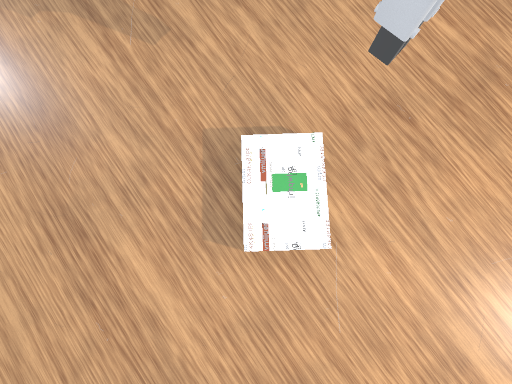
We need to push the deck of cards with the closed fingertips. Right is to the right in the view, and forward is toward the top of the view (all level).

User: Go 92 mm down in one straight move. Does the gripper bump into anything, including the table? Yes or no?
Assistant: Yes
